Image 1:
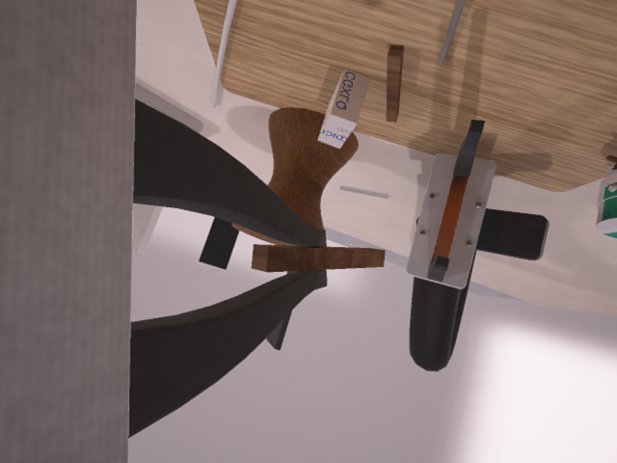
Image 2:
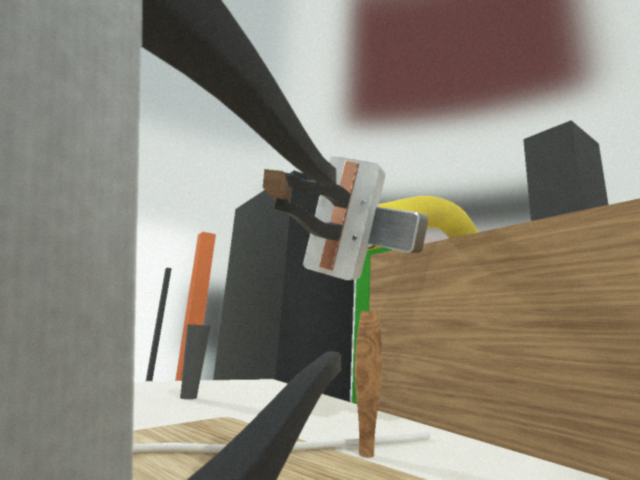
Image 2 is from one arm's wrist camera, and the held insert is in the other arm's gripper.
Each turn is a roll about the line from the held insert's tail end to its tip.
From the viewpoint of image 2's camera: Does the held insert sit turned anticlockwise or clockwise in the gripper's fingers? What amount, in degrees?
8.2° anticlockwise

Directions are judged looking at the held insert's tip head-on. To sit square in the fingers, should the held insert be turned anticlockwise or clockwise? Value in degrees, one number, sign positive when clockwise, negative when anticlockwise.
8.2

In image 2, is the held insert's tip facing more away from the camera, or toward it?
Toward

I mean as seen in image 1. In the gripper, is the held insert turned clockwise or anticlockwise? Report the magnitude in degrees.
8.2° clockwise

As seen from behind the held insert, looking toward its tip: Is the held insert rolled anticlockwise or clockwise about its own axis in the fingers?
Clockwise
